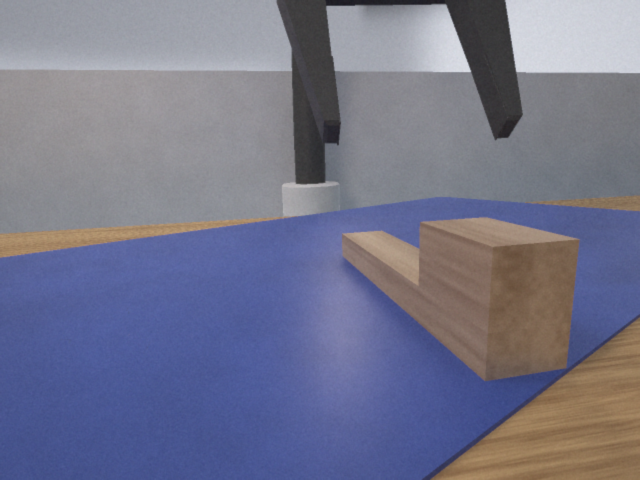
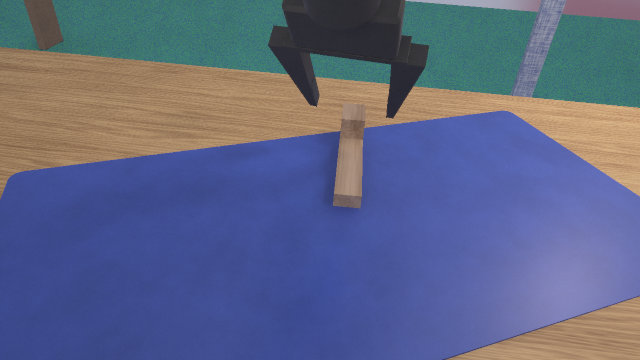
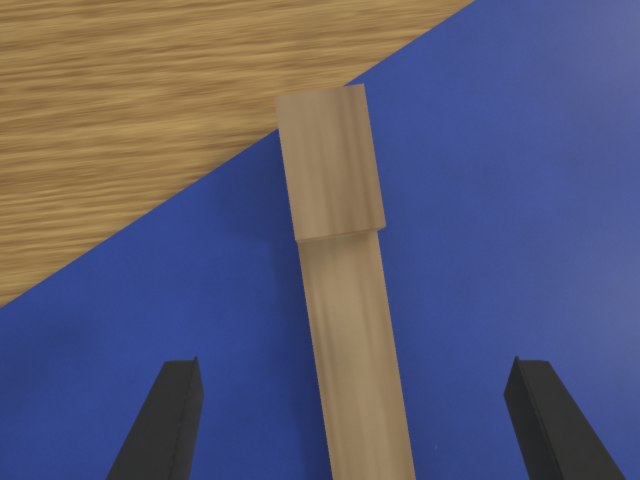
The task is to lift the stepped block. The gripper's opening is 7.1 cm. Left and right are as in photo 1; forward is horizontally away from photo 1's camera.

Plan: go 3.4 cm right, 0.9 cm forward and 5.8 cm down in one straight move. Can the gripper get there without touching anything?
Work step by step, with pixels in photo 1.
Path of the gripper's tip: (421, 132) to (484, 255)
Height above the table: 7.1 cm to 1.3 cm
After 6.2 cm, a finger hits the stepped block at (403, 254).
Answer: No.
